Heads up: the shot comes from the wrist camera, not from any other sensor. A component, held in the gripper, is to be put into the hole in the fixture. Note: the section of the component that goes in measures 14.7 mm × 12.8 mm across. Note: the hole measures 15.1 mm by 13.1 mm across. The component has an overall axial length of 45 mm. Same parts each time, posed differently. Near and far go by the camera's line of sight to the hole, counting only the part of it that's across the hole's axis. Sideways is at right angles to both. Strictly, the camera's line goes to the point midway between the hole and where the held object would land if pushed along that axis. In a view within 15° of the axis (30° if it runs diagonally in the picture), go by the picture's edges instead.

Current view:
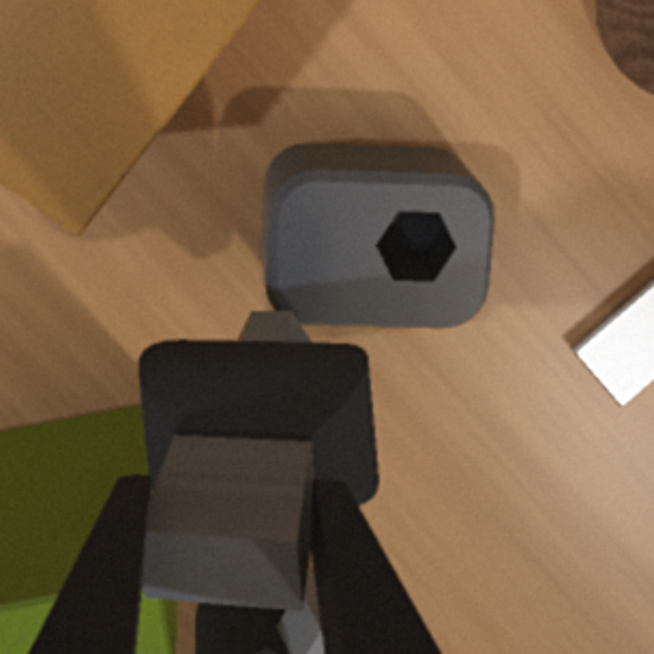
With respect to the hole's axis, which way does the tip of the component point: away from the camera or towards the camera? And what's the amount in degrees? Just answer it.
5° away
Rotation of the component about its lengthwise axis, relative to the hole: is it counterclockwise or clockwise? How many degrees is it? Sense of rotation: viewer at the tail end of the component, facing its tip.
9° counterclockwise
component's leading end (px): x=275, y=343
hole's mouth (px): x=416, y=246
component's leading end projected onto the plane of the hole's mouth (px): x=274, y=337

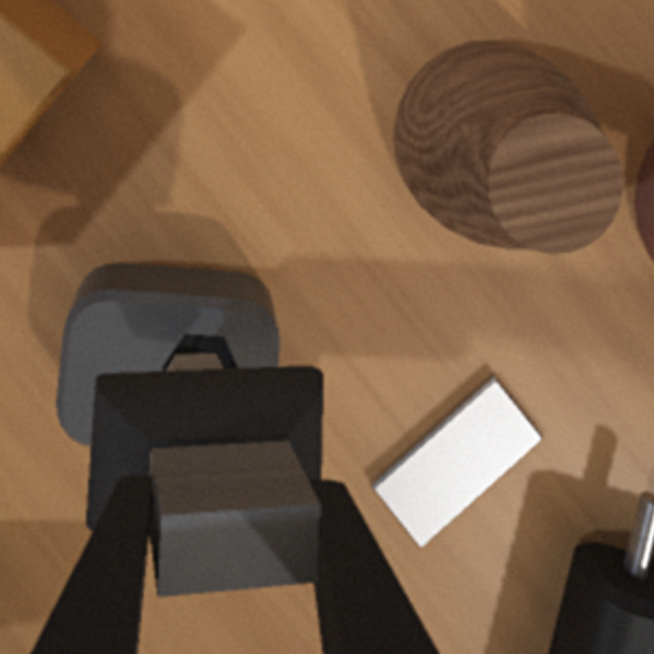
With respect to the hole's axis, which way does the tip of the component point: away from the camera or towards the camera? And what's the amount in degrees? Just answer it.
7° away
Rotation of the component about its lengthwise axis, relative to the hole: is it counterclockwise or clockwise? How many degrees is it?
2° counterclockwise
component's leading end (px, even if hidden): x=193, y=391
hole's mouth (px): x=201, y=370
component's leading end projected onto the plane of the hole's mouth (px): x=194, y=361

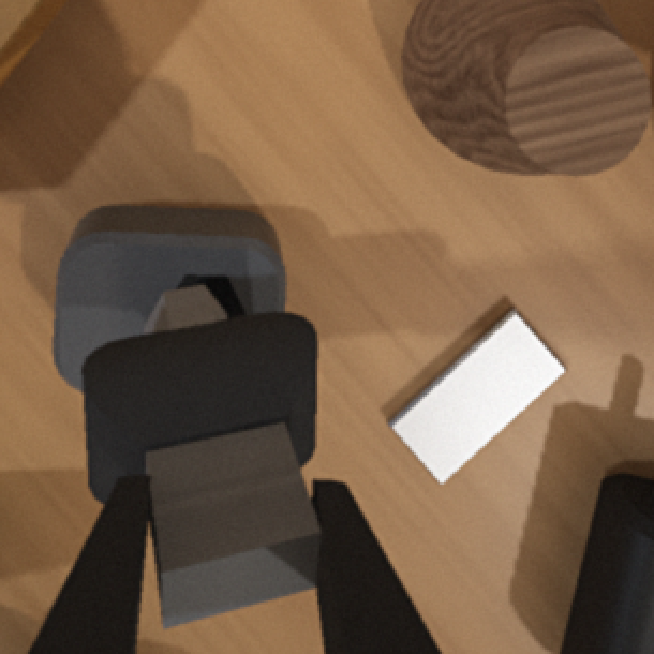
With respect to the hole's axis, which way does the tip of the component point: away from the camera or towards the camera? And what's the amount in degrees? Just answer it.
13° towards
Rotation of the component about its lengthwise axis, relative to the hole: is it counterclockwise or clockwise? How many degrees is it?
5° counterclockwise
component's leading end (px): x=184, y=317
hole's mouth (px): x=204, y=311
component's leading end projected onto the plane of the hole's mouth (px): x=184, y=310

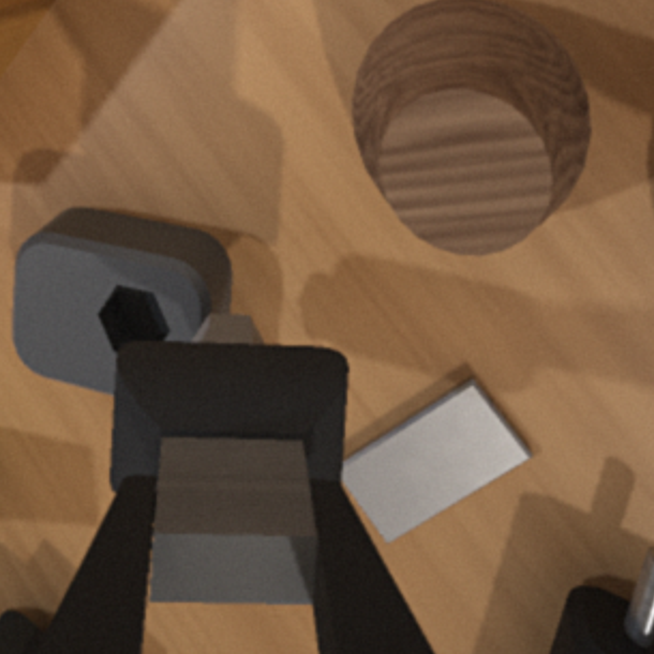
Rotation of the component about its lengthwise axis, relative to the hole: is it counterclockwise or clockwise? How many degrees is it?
0°
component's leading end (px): x=227, y=347
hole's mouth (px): x=133, y=322
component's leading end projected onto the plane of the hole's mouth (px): x=231, y=339

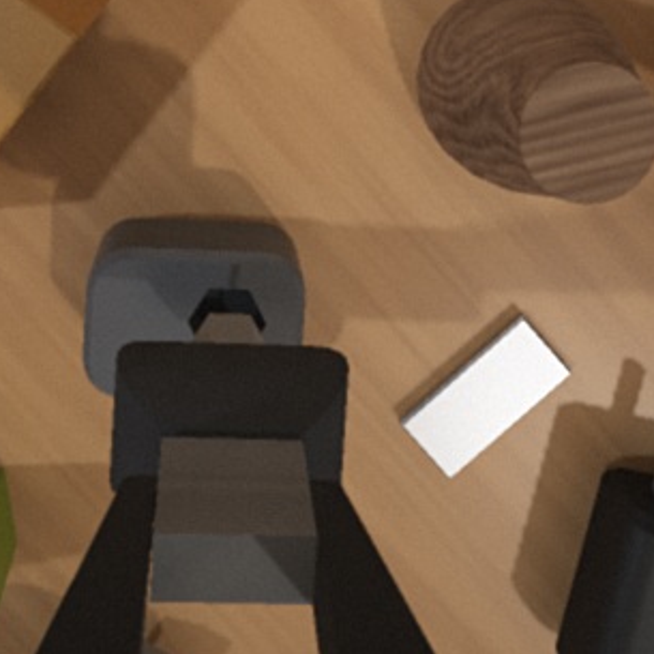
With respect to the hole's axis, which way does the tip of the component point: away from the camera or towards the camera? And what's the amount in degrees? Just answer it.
0°
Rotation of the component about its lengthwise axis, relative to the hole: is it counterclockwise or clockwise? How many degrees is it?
0°
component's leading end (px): x=227, y=347
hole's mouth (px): x=227, y=323
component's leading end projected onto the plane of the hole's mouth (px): x=227, y=323

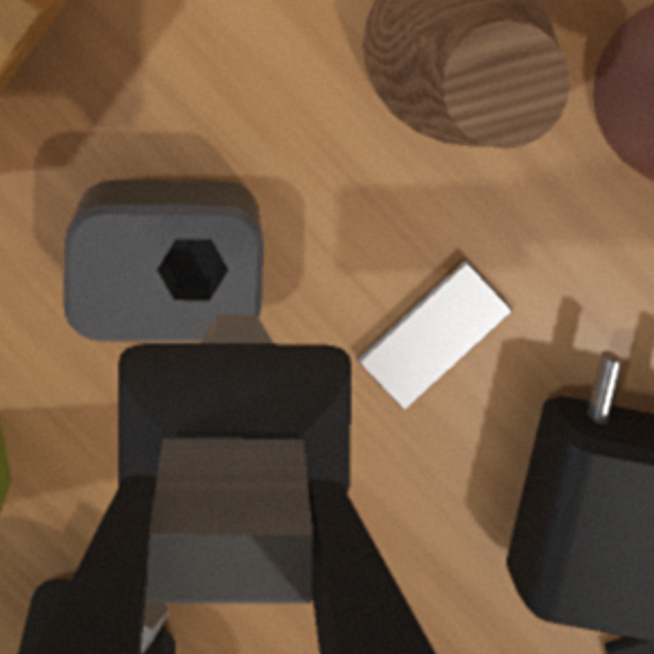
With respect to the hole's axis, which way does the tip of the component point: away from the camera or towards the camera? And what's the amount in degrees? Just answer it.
0°
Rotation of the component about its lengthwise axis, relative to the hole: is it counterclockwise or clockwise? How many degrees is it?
1° counterclockwise
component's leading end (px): x=236, y=347
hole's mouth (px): x=192, y=269
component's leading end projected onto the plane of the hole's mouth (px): x=233, y=278

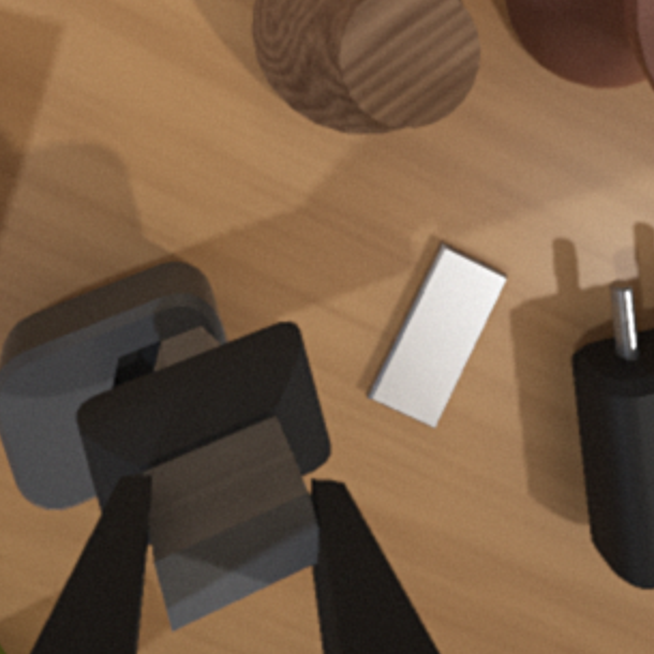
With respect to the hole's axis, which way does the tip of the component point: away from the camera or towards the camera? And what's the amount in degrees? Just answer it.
2° away
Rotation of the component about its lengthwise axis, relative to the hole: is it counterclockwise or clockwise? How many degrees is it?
3° clockwise
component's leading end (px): x=190, y=366
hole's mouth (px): x=150, y=383
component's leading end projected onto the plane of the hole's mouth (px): x=189, y=364

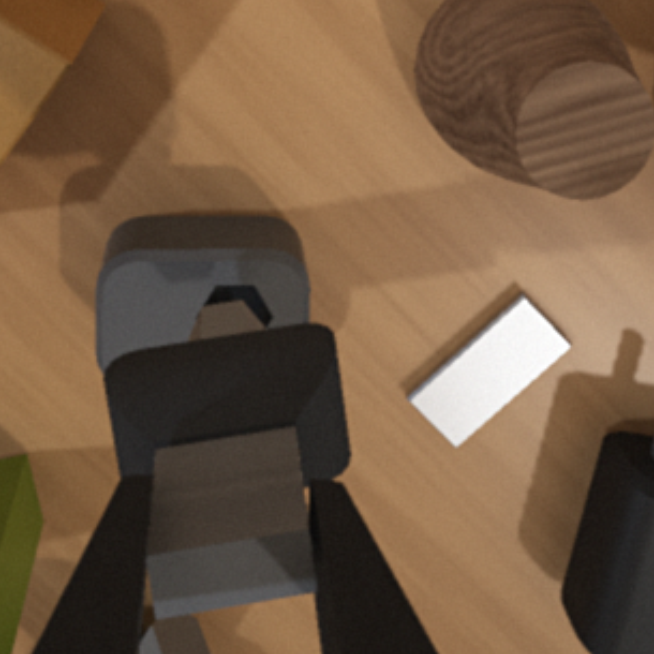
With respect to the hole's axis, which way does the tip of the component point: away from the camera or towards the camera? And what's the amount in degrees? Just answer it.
0°
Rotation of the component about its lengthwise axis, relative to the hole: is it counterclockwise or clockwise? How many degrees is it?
9° counterclockwise
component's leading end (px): x=227, y=334
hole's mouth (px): x=234, y=317
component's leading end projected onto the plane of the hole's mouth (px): x=226, y=297
